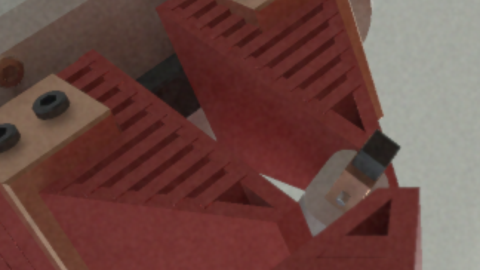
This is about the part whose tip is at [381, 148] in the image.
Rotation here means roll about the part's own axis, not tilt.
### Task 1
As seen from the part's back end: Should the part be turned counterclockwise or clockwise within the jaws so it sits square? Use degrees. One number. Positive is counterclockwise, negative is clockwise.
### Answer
12
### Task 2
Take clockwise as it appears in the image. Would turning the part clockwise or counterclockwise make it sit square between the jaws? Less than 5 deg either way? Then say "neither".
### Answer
clockwise
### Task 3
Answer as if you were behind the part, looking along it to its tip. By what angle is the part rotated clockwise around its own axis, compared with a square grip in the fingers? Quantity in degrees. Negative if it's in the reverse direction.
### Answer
12
